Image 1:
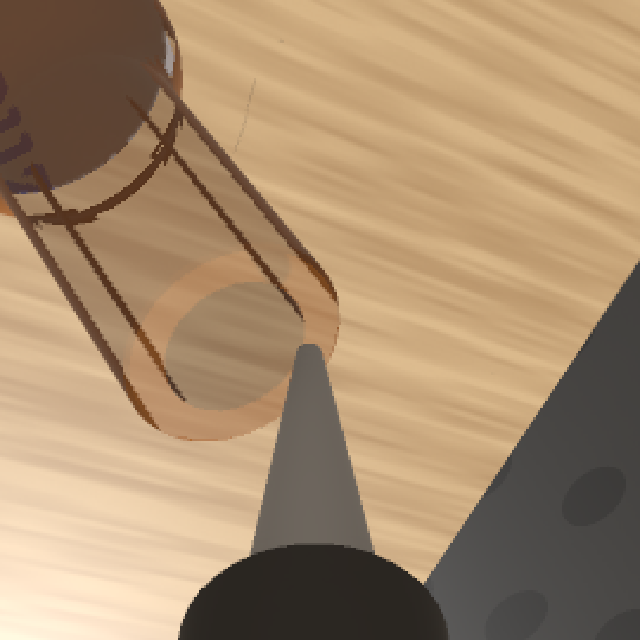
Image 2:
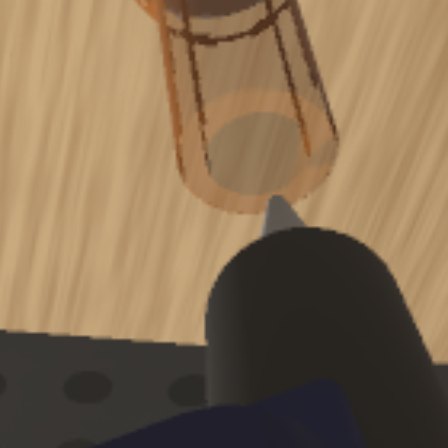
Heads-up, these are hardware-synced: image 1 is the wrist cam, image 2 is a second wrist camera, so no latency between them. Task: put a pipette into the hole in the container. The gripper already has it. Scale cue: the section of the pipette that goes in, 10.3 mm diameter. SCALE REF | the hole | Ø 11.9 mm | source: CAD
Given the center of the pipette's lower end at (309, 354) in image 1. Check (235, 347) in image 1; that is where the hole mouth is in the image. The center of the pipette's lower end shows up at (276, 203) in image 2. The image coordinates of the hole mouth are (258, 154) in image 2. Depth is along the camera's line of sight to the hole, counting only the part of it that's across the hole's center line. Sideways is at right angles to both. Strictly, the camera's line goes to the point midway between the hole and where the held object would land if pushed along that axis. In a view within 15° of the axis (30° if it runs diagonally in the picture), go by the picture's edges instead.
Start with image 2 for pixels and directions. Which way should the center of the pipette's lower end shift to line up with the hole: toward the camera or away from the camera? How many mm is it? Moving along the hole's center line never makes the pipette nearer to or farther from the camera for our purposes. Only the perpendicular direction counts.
toward, 5 mm
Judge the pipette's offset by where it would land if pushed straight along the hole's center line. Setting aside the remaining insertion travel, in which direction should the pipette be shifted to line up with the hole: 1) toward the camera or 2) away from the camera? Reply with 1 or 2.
1
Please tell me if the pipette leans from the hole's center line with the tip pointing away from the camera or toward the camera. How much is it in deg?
away, 24°
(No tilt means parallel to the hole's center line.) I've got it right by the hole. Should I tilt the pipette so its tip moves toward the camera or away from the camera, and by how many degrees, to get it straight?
Tip toward the camera, 24°
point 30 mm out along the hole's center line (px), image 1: (409, 587)
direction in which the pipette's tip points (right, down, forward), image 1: [-0.01, -0.53, 0.85]
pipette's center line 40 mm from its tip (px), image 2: (309, 345)
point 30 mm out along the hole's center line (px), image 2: (301, 352)
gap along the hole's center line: 3 mm
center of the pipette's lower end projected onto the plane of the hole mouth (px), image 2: (272, 184)
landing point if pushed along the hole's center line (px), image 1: (291, 331)
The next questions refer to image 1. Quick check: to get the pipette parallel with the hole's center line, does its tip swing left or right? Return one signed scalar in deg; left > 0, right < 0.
19
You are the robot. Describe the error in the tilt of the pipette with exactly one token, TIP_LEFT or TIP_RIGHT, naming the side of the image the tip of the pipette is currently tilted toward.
TIP_RIGHT
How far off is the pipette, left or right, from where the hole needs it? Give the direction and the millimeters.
4 mm right
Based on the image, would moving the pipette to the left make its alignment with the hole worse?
No
